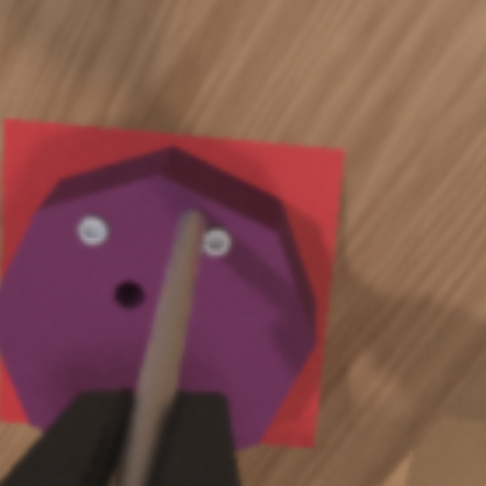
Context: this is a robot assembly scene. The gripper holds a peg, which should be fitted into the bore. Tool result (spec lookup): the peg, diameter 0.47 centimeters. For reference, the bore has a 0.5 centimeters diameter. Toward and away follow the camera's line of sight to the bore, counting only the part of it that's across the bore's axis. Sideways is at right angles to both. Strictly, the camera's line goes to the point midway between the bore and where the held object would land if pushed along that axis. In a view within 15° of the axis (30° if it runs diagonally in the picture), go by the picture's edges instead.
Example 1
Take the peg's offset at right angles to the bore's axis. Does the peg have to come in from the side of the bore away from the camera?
No
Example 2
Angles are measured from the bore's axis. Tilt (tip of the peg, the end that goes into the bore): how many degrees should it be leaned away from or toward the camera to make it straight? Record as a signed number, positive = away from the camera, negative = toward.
6.4°
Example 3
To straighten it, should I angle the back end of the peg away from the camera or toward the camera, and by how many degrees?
Toward the camera, 6.4 degrees
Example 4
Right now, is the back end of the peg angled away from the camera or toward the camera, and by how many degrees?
Away from the camera, 6.4 degrees
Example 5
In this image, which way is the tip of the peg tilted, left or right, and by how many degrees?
Left, 3.9 degrees
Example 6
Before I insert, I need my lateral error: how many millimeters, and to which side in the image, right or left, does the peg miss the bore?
5 mm, right
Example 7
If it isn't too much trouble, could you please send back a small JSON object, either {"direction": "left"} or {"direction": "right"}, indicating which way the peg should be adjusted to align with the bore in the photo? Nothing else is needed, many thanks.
{"direction": "left"}
